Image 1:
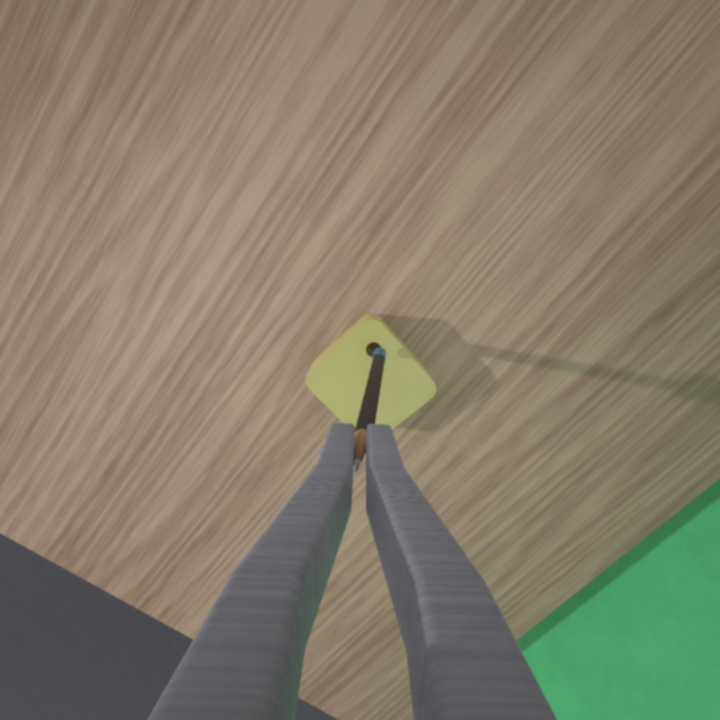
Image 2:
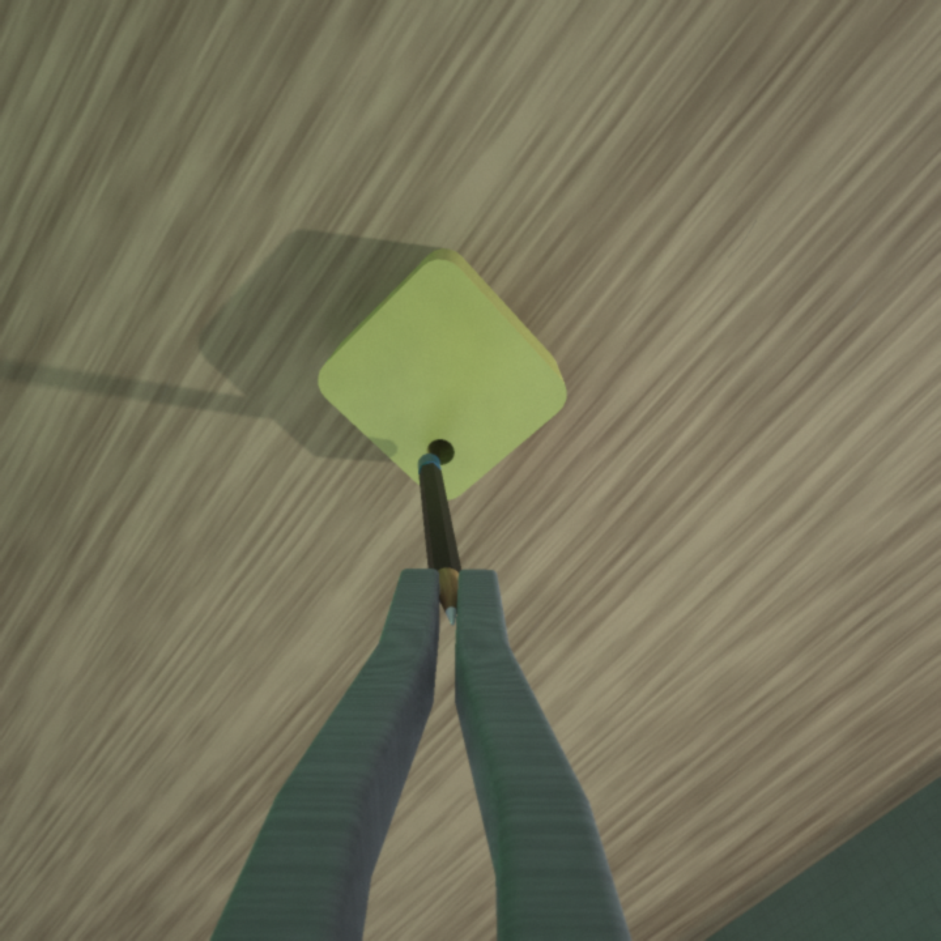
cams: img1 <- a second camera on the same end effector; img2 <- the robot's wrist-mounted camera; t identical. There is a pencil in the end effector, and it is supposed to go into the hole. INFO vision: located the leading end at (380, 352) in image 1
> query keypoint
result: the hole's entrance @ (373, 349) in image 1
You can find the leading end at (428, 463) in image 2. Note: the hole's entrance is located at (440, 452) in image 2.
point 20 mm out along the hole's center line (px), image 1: (374, 356)
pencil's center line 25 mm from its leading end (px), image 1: (377, 365)
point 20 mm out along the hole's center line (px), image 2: (438, 471)
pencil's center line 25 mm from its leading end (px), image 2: (431, 482)
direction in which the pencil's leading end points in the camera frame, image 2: [-0.10, -0.30, 0.95]
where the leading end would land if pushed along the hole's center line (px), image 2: (430, 453)
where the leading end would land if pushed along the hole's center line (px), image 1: (379, 349)
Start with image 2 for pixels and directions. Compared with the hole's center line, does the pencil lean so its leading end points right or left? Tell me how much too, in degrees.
5.4° left
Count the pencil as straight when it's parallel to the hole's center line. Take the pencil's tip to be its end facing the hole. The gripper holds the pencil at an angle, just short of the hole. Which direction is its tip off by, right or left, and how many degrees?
Left, 5.4 degrees
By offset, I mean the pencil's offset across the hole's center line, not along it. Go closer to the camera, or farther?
Closer.
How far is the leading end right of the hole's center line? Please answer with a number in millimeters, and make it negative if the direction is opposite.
-4.2
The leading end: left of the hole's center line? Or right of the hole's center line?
left
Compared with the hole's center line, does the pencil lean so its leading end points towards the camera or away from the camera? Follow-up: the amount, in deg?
7.1° away
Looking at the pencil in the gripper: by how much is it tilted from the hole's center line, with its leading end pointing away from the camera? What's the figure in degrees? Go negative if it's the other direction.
7.1
